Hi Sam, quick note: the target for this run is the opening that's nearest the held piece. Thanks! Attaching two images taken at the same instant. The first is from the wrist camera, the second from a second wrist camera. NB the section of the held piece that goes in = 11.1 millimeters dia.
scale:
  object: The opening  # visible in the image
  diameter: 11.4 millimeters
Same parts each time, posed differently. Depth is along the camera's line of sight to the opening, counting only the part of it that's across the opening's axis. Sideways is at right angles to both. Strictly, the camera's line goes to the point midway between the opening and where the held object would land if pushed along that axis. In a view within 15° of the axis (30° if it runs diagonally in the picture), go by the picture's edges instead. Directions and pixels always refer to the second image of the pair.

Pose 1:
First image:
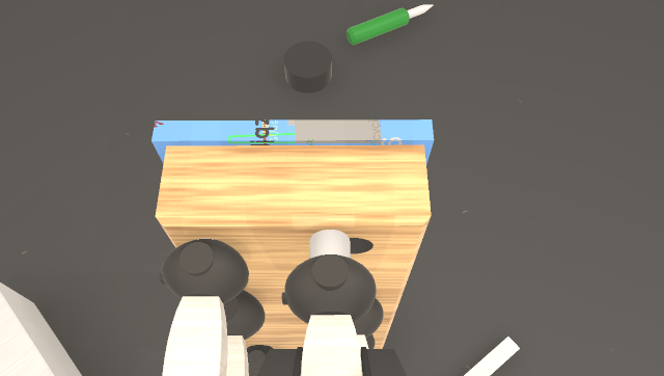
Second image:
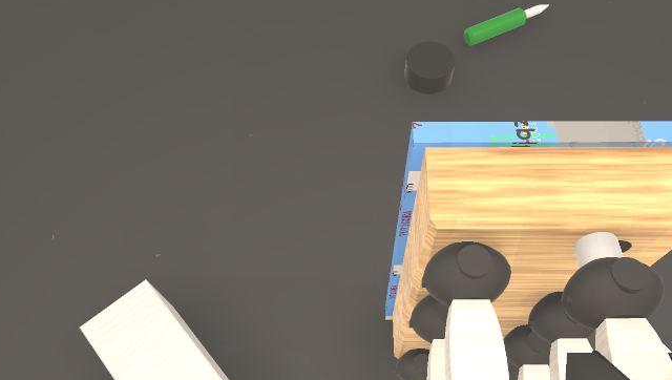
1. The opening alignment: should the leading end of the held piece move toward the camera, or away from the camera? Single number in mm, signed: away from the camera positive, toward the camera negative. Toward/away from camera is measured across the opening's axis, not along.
8.6
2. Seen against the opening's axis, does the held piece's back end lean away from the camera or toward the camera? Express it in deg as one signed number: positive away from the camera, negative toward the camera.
-7

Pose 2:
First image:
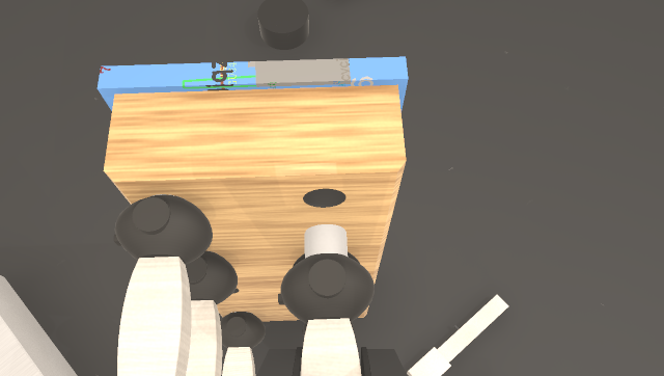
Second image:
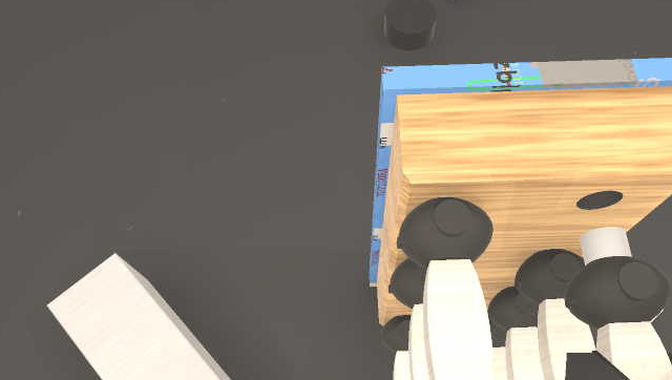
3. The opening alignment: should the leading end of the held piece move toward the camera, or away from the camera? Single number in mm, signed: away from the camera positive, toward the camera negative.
-2.3
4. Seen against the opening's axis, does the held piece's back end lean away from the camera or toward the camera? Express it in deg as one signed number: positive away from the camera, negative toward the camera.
0
